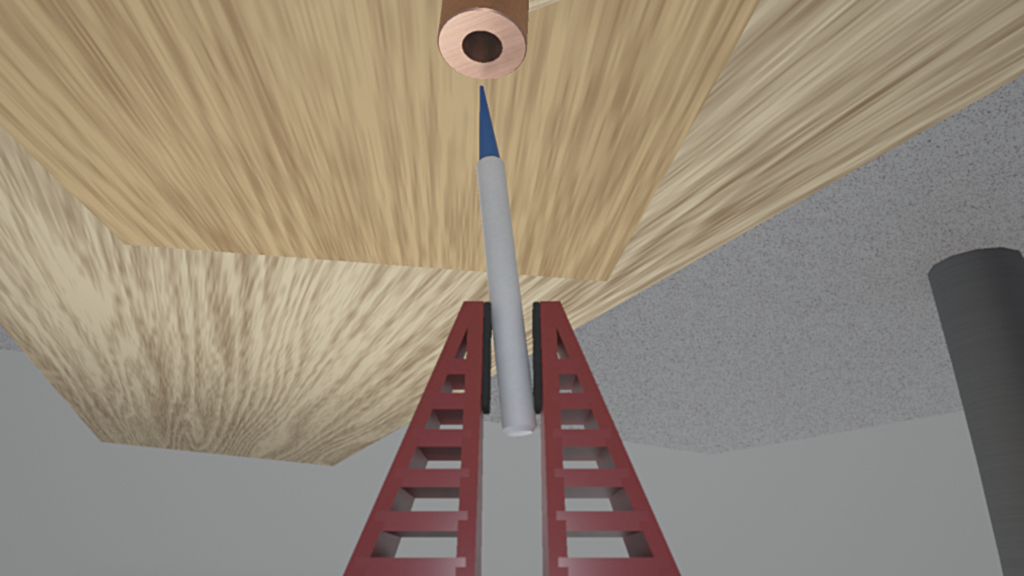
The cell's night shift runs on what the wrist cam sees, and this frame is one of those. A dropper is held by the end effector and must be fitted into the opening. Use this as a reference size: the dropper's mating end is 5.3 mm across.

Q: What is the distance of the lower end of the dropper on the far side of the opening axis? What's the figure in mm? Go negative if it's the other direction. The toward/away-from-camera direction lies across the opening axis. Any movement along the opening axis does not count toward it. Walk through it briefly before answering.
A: Tip at [481, 86], opening at [482, 47]
Gap along the axis ≈ 2.9 mm
Pushed straight in, it lands at [482, 78]
Its miss has a component of 30.9 px away from the camera
Scale that way ≈ 3.08 px/mm
Offset = 30.9 / 3.08 = 10.0 mm
=> 10.0
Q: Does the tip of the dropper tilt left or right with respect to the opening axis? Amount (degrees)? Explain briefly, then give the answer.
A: Tip at [481, 86]
50 mm back along its center line: [501, 262]
If it were straight, that would be at [466, 262]
The difference has a component of 34.2 px right
At about 4.59 px/mm, that's 34.2 / 4.59 = 7.5 mm
Its tail end leans asin(7.5 / 50) = 9° that way, so its tip points left
=> 9 degrees left
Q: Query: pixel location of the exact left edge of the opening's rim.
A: [461, 44]
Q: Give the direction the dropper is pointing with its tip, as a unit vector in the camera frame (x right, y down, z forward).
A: [-0.11, -0.91, 0.41]
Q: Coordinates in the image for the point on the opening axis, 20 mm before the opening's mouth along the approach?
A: [476, 112]
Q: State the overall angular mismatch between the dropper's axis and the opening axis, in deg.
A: 9
